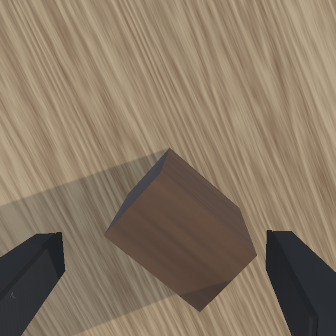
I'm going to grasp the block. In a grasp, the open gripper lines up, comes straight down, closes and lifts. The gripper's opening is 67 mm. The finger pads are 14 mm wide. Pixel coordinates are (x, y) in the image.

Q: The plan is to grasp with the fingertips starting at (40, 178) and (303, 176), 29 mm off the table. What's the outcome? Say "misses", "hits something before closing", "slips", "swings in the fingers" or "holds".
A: slips
